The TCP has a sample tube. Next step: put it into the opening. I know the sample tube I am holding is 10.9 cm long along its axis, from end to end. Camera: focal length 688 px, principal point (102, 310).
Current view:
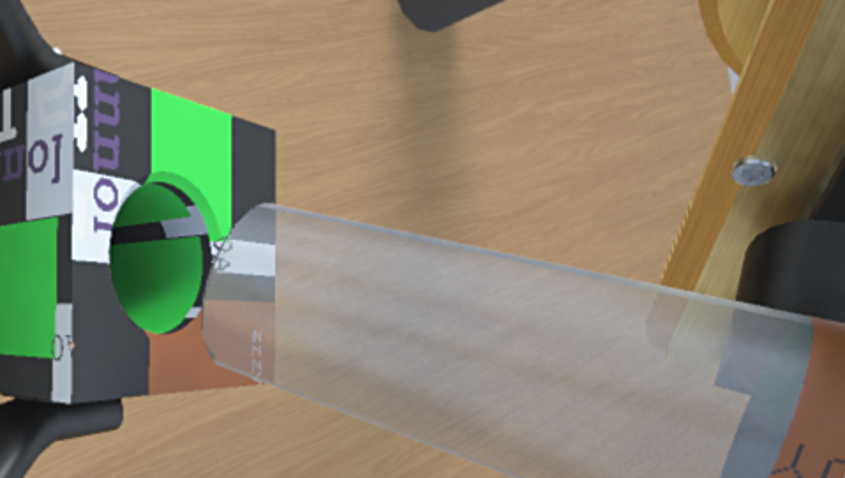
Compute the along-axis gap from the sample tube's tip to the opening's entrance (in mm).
18

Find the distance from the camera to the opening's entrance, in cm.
11.5 cm

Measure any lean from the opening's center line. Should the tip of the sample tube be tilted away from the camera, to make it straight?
Yes

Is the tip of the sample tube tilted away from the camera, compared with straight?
No

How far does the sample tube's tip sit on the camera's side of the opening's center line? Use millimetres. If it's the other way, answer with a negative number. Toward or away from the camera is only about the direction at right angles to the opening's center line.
+6

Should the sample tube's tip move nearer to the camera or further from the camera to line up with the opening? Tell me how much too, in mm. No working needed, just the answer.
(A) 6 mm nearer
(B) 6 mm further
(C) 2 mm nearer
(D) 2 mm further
B

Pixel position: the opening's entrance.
(170, 257)

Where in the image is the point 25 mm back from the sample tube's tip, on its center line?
(428, 339)

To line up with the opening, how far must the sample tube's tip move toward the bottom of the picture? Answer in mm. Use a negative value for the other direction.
-5

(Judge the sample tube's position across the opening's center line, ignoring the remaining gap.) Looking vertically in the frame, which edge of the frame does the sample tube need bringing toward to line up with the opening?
The top edge

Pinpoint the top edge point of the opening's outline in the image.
(166, 180)

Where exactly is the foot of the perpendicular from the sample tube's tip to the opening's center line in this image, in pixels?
(265, 250)

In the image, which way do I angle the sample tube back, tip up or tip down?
Tip down

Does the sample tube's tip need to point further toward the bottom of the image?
Yes

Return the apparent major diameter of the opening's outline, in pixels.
154

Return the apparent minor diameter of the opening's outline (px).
103
